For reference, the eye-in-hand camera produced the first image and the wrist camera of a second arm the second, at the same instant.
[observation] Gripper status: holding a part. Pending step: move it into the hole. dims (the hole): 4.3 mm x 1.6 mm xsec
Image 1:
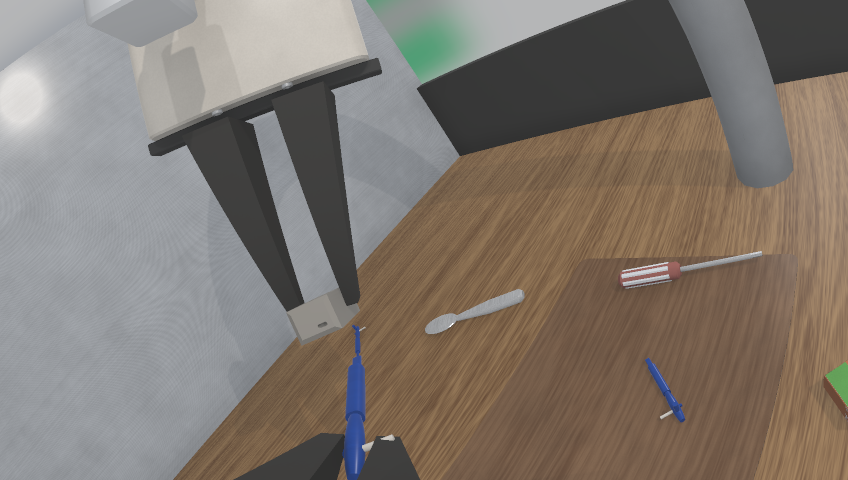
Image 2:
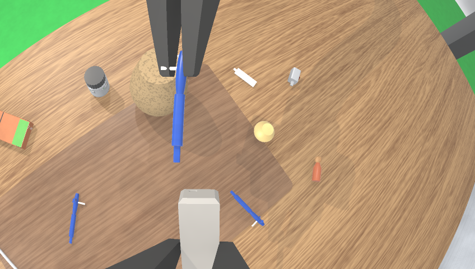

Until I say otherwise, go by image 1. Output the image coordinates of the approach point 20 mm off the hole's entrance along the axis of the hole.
(310, 334)
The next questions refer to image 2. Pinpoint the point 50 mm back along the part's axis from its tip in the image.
(181, 75)
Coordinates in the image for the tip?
(176, 162)
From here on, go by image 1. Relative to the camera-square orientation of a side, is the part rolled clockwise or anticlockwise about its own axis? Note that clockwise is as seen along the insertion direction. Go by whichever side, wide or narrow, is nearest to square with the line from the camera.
Anticlockwise
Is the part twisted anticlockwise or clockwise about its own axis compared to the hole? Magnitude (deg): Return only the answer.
0°
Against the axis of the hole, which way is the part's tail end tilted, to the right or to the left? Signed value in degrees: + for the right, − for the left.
+7
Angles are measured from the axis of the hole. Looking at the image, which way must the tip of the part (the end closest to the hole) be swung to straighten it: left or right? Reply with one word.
right
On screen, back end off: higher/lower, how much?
Lower, 17°
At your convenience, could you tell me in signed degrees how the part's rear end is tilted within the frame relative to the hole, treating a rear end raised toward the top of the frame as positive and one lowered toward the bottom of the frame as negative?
-17°
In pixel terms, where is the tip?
(357, 357)
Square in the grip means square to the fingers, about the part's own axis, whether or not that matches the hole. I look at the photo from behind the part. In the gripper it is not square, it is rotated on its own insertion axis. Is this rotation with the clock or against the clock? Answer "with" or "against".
against
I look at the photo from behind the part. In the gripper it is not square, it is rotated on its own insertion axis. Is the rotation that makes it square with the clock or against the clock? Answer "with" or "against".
with
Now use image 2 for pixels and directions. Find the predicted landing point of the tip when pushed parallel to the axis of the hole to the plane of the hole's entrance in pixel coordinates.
(177, 179)
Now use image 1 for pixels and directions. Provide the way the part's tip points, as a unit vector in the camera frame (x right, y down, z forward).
[-0.11, -0.29, 0.95]
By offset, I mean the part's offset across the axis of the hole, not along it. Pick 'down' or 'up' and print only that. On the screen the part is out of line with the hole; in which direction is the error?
down
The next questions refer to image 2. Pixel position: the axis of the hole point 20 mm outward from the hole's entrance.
(192, 152)
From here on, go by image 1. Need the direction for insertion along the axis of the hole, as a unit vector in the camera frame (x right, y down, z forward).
[0.01, 0.01, 1.00]
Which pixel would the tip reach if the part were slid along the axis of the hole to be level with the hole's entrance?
(360, 351)
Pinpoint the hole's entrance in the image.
(322, 325)
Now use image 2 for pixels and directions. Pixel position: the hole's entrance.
(193, 190)
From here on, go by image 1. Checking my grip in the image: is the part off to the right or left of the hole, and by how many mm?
Right, 15.6 mm
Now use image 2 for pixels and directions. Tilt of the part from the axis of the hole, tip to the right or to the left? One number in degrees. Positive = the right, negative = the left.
-2
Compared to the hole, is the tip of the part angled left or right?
Left.
